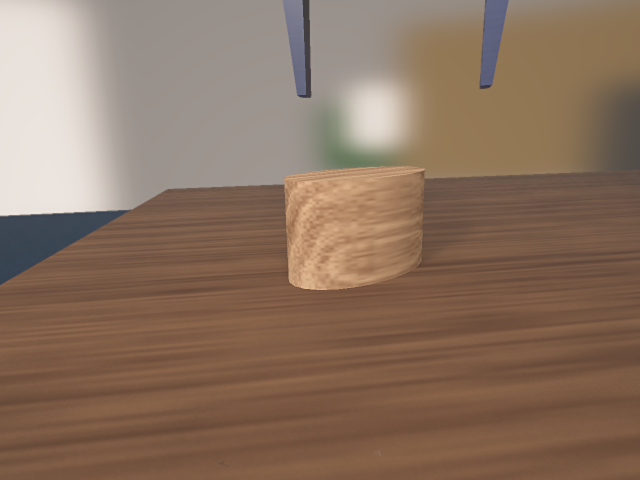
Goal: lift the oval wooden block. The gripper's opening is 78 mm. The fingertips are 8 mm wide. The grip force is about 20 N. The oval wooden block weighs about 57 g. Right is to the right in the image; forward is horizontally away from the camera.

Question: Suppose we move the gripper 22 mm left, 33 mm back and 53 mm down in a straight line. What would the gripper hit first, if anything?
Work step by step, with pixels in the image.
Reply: Path of the gripper's tip: (389, 93) to (347, 221)
Height above the table: 75 mm to 22 mm
Nothing is in the way.
Answer: Nothing
